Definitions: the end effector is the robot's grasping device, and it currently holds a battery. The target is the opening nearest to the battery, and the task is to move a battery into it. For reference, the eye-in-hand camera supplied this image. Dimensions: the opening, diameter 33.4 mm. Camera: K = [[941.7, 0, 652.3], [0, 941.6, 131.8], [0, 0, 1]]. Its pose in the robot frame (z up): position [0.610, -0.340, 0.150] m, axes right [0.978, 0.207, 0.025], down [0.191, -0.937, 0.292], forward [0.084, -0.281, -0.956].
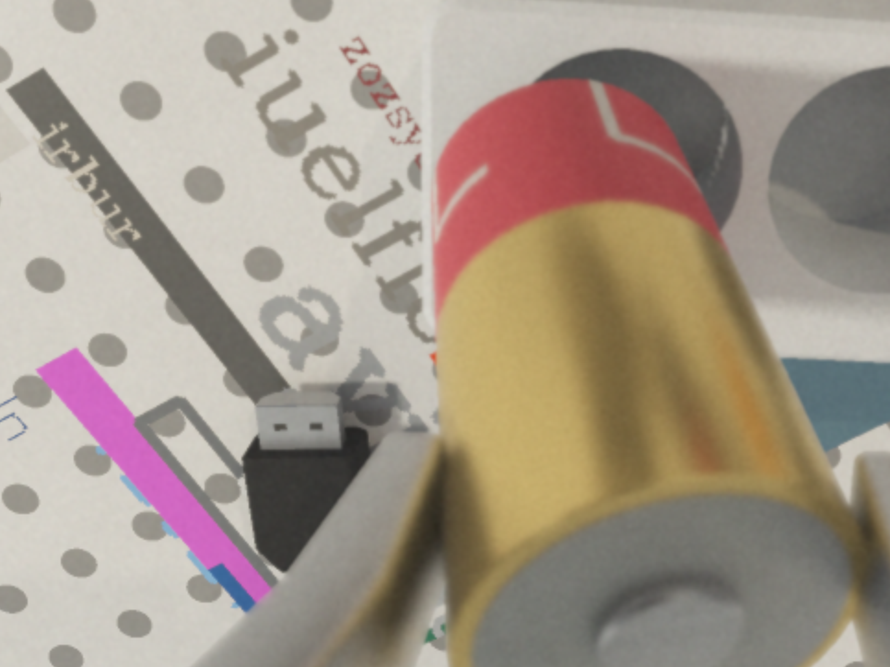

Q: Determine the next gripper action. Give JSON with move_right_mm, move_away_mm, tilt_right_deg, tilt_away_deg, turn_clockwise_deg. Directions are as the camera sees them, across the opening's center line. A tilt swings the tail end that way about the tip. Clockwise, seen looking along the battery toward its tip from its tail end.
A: {"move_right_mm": 7.6, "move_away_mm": -2.2, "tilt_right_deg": -13, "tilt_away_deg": -12, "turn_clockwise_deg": 0}
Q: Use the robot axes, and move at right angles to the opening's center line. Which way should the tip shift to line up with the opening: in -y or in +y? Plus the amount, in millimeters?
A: +y, 2.8 mm
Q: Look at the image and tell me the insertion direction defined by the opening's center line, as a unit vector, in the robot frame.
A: [0.00, 0.00, -1.00]
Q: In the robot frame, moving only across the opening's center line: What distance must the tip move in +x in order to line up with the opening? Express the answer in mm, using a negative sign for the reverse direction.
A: 7.4
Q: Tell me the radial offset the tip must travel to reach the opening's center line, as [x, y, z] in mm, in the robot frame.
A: [7.4, 2.8, 0.0]
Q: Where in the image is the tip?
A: (560, 190)
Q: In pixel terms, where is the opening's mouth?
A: (620, 168)
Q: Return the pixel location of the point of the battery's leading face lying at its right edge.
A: (681, 188)
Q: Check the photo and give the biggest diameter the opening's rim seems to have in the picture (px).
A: 246 px
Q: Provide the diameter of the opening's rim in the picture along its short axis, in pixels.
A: 231 px
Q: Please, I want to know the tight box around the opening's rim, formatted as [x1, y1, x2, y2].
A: [497, 48, 742, 280]
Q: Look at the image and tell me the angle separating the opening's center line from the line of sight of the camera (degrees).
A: 19.2°
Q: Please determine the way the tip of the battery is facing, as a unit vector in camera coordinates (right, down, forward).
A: [-0.22, -0.50, 0.84]
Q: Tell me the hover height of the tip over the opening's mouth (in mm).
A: 4.8 mm
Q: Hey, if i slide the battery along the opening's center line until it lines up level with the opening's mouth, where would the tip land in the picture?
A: (562, 177)
